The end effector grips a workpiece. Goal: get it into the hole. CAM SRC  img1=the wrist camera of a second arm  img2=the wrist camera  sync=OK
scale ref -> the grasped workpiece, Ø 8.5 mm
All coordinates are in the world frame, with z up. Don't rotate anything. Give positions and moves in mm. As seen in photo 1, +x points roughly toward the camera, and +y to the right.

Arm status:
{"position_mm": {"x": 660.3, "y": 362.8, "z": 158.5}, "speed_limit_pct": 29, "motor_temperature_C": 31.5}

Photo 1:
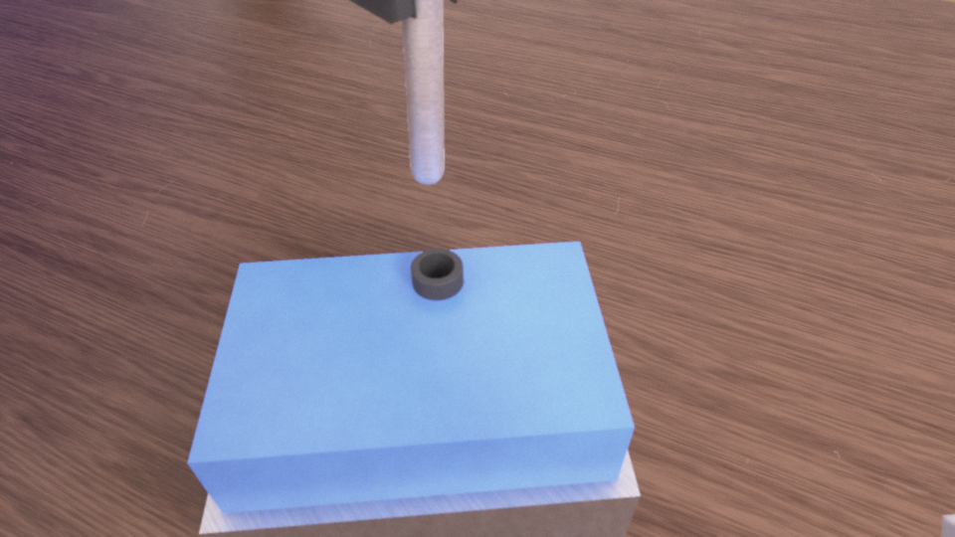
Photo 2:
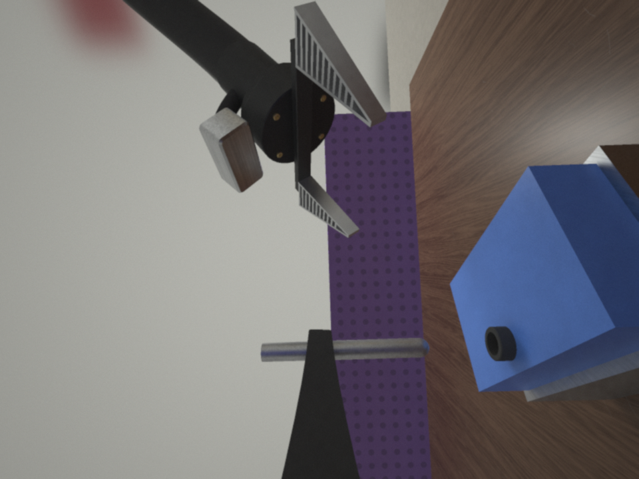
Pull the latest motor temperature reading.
31.5 C
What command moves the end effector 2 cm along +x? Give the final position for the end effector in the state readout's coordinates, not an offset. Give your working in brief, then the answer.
Now at {"x": 660.3, "y": 362.8, "z": 158.5}
Move by {"x": 20.0, "y": 0.0, "z": 0.0}
x: 660.3 + 20.0 = 680.3
y: 362.8 + 0.0 = 362.8
z: 158.5 + 0.0 = 158.5
Final answer: {"x": 680.3, "y": 362.8, "z": 158.5}
